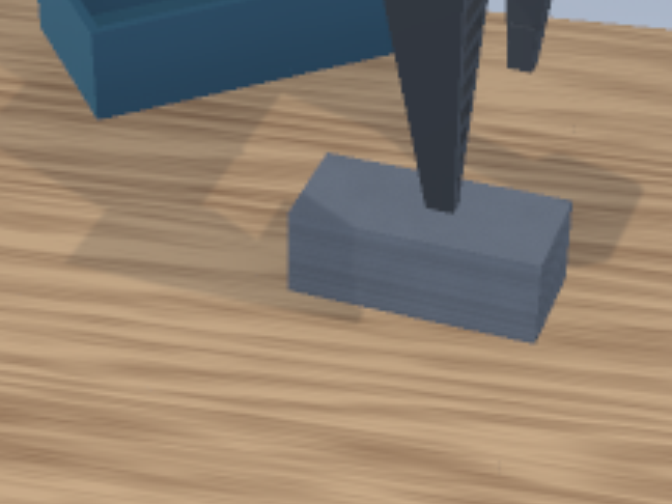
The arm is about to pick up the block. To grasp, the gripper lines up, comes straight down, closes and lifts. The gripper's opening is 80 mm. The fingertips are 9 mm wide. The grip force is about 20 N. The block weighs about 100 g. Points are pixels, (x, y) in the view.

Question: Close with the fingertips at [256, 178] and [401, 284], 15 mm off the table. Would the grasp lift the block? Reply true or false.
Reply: false
